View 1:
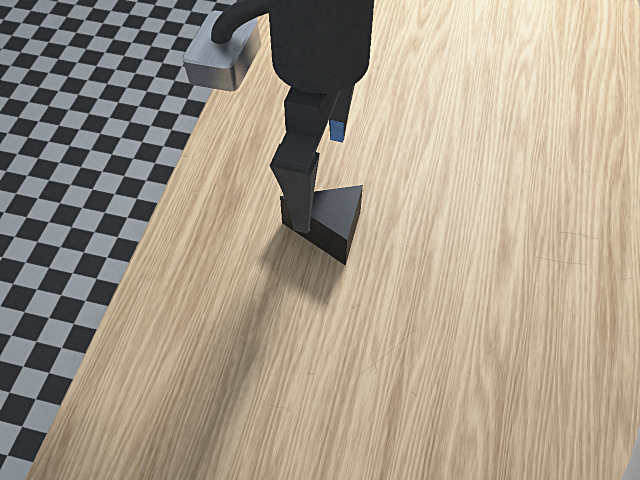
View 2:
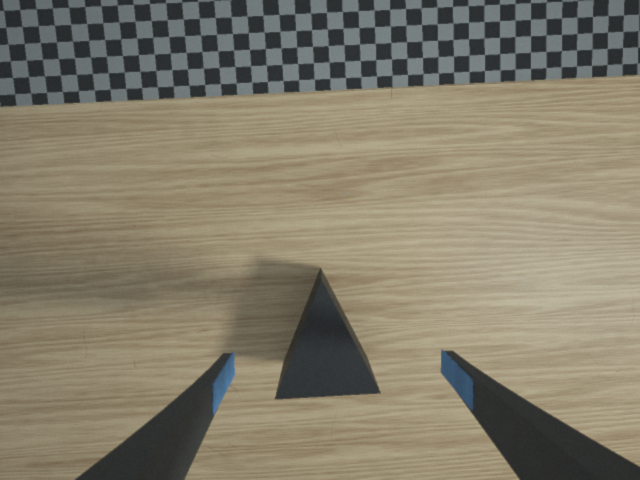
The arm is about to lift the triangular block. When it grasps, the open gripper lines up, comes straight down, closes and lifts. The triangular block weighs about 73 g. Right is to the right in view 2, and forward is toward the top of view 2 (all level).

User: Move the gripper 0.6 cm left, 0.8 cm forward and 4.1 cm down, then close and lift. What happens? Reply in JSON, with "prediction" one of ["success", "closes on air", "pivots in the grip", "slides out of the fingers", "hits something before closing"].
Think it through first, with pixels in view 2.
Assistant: Open fingertips: [244, 315] and [399, 313]
Their height above the table: 2.1 cm
Way in: clear.
The fingers overlap it by 1.9 cm from their tips.
Width at the pads: 2.8 cm
Once gripped, the pads press on it about 25° from head-on.
Weight: about 73 g
Center of mass: [324, 341], 1.8 cm horizontally from the middle of where it's gripped
The pads can hold that.
Answer: {"prediction": "success"}
